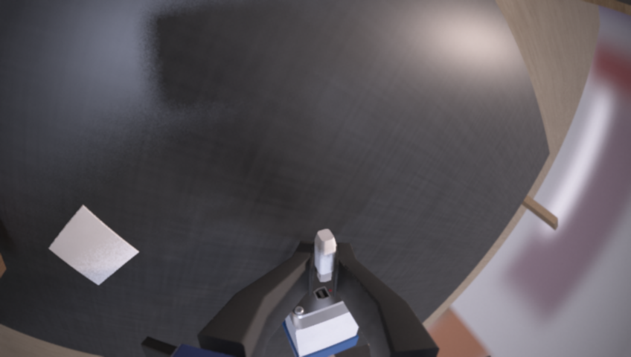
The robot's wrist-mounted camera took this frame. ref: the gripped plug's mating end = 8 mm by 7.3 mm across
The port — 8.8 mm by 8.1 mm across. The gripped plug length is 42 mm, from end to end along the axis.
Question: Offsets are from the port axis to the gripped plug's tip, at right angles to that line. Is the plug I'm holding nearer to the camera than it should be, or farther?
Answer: It's farther than it should be.
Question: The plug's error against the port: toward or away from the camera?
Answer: Away
